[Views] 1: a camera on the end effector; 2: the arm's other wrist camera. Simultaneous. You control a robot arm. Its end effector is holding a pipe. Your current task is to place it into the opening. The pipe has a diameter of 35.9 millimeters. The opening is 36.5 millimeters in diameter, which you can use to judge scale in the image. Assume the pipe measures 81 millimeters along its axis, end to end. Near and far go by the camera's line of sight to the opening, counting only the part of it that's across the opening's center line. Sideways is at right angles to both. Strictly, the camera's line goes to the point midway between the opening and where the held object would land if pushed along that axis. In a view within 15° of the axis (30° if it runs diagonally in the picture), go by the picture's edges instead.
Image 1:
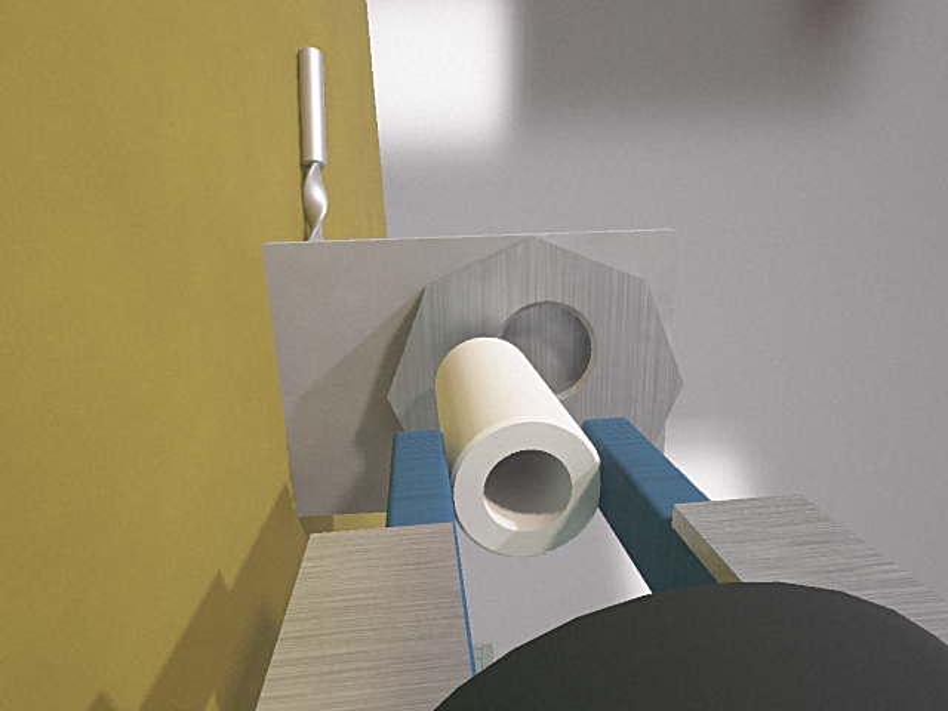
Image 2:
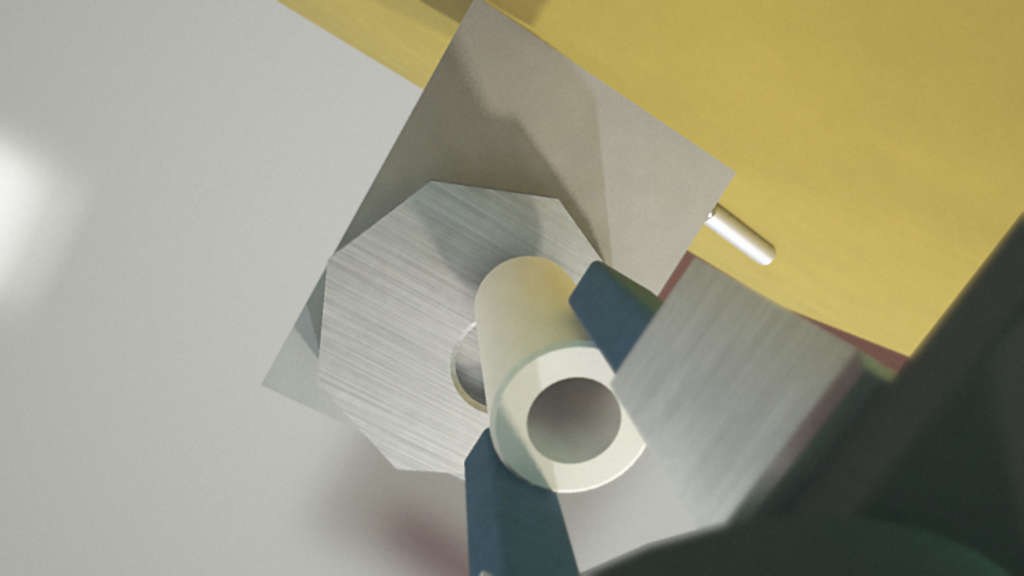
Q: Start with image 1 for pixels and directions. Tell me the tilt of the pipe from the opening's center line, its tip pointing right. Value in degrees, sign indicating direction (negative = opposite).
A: -3
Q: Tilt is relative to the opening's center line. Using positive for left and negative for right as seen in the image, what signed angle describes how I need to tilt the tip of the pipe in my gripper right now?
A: -3°
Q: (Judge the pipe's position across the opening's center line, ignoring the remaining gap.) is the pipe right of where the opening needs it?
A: no
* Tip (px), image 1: (484, 385)
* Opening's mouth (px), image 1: (545, 353)
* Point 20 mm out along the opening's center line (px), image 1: (555, 367)
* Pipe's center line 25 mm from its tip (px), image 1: (493, 408)
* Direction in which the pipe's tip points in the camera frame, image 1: [-0.10, -0.27, 0.96]
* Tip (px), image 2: (527, 307)
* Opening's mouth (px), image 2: (505, 364)
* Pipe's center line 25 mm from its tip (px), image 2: (537, 332)
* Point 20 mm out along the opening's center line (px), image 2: (512, 385)
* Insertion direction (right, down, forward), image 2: [-0.13, -0.22, 0.97]
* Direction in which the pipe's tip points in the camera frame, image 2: [-0.10, -0.27, 0.96]
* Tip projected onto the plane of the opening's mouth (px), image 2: (521, 298)
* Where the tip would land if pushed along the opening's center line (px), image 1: (482, 375)
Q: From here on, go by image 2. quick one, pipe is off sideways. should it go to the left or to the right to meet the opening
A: to the left
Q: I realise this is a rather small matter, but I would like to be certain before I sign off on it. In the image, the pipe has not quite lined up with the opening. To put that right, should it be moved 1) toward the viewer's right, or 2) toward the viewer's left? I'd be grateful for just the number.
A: 2
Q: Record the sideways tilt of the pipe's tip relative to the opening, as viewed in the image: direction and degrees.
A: Right, 3°
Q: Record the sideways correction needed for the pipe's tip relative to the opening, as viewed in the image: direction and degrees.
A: Left, 3°
